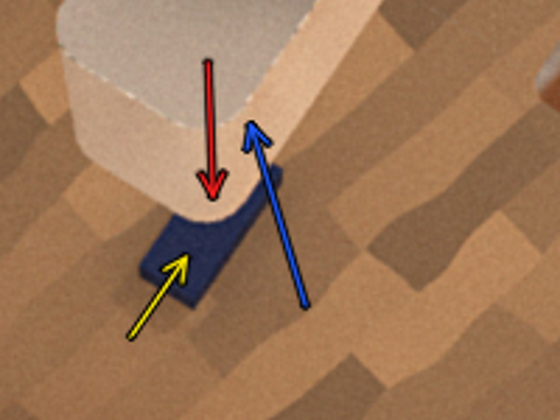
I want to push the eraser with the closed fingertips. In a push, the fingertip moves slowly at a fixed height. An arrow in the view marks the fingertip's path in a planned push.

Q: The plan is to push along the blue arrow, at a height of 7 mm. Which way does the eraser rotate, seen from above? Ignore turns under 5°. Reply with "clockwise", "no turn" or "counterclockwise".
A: counterclockwise
